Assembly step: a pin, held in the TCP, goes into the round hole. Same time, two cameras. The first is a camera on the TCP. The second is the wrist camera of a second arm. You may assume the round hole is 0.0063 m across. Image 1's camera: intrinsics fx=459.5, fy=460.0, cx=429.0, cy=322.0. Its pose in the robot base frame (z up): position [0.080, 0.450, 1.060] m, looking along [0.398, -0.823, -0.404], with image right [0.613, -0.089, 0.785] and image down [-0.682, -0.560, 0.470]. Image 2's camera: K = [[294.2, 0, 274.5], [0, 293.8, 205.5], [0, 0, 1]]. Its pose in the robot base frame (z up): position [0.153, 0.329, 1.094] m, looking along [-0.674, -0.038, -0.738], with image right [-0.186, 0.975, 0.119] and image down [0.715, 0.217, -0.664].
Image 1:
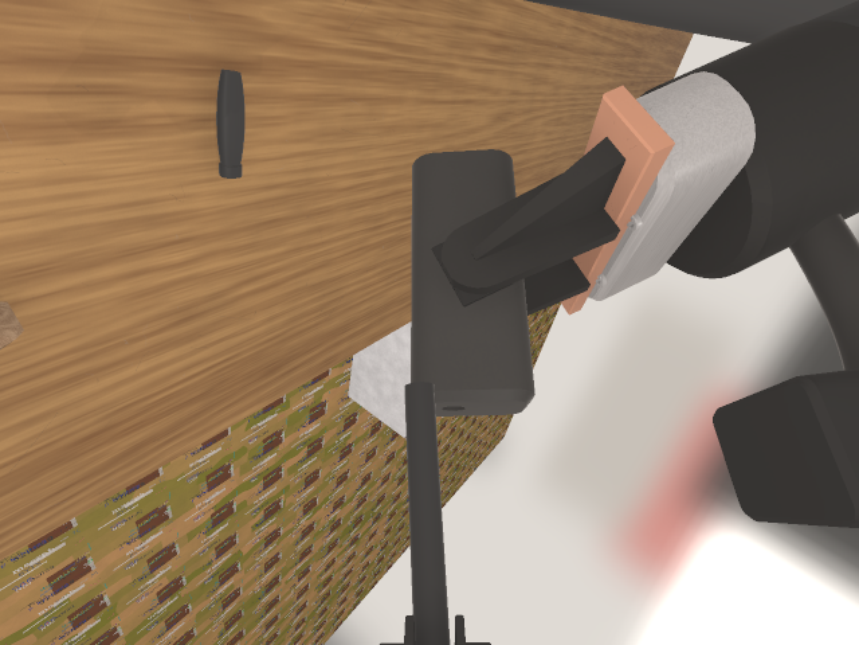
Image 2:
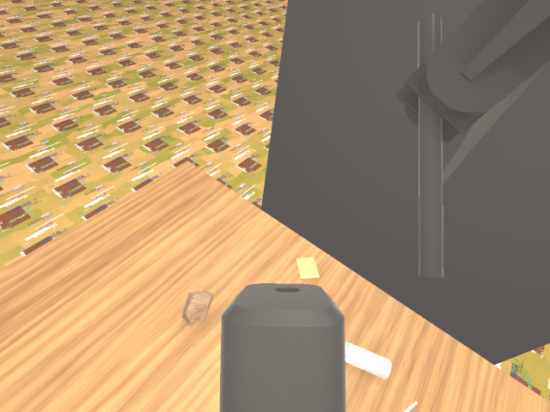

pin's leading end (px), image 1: [419, 385]
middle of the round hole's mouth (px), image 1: [453, 408]
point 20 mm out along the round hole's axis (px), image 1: [455, 487]
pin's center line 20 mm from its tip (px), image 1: [424, 497]
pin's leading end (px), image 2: [430, 275]
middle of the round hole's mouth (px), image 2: [287, 289]
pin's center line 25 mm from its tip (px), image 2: [430, 182]
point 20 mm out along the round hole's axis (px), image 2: [287, 210]
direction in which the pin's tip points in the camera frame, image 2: [-0.02, 1.00, -0.04]
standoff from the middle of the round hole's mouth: 0.30 cm
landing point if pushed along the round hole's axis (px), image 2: [431, 287]
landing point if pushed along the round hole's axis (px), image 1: [419, 370]

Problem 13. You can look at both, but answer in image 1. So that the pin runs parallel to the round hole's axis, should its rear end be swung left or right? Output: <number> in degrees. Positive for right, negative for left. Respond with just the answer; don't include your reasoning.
-2.8

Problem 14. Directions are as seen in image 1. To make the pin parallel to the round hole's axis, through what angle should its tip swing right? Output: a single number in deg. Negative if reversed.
+2.8

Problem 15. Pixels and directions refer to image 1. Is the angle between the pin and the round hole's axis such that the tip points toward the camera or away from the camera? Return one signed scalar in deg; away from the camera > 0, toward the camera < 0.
+0.9

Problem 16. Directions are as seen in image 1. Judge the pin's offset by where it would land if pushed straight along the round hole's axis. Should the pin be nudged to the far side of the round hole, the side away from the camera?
Yes

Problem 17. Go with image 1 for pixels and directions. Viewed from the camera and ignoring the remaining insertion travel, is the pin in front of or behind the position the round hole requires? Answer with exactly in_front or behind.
in_front
